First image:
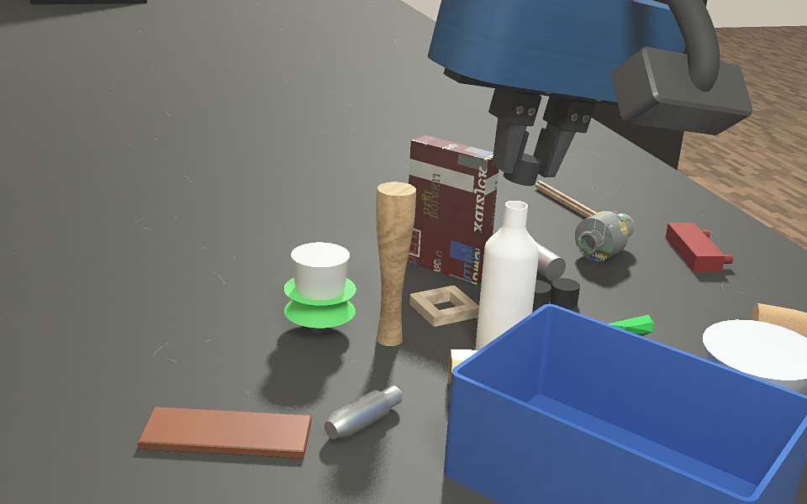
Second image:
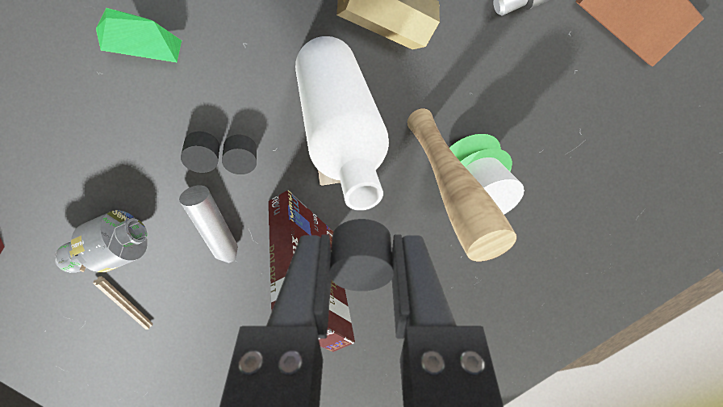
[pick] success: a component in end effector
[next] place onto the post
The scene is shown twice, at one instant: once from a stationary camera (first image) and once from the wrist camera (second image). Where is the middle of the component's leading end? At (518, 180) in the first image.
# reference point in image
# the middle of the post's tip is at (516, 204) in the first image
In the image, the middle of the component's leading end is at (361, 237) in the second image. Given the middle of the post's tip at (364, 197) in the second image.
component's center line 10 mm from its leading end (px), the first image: (523, 163)
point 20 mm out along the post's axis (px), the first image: (520, 171)
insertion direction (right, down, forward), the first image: [-0.05, 0.91, 0.42]
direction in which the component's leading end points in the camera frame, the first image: [-0.24, 0.91, 0.34]
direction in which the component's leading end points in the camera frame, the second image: [0.00, -0.71, 0.70]
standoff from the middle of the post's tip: 12.4 mm
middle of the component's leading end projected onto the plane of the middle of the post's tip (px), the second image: (354, 209)
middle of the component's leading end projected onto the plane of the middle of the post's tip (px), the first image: (516, 200)
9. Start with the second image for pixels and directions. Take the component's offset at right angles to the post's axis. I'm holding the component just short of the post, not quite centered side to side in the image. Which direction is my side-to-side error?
Leftward.
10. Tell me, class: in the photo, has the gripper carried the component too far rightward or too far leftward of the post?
It has carried it too far leftward.
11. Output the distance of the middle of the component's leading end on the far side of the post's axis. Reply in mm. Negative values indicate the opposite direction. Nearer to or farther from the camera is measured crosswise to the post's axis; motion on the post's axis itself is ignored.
4.4
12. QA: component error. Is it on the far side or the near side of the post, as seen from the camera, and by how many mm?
Far side, 4.4 mm
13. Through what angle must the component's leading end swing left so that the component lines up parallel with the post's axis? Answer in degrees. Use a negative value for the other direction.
11
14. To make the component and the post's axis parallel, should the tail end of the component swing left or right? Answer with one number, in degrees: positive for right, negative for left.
11
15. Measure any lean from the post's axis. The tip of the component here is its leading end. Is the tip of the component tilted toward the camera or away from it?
away
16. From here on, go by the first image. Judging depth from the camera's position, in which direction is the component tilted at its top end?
Away from the camera's position
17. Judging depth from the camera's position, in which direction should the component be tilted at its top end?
Toward the camera's position
